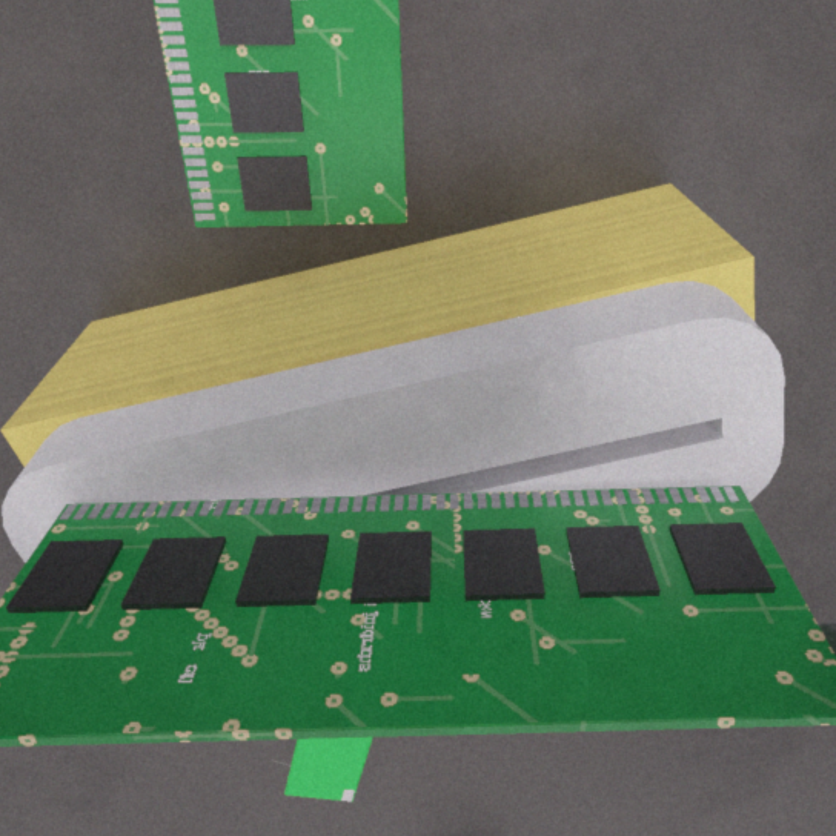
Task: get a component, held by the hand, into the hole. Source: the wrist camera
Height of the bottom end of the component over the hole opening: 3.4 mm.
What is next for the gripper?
Swing the component's rear end 3° right, pivoting on its leading end. Turn it 11° counterclockwise, as seen from its rear end. Shift the component 1.6 mm left and 2.7 mm away from the camera. Then slide it straight in.
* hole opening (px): (392, 499)
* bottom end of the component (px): (403, 498)
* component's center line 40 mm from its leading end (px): (385, 729)
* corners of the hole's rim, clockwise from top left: (80, 556), (717, 418), (718, 439), (91, 573)
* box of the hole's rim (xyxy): [80, 418, 718, 573]
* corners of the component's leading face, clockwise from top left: (84, 502), (722, 485), (720, 493), (87, 511)
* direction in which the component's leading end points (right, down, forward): [-0.01, -0.53, 0.85]
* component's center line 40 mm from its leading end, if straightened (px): (402, 730)
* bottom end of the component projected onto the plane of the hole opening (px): (403, 484)
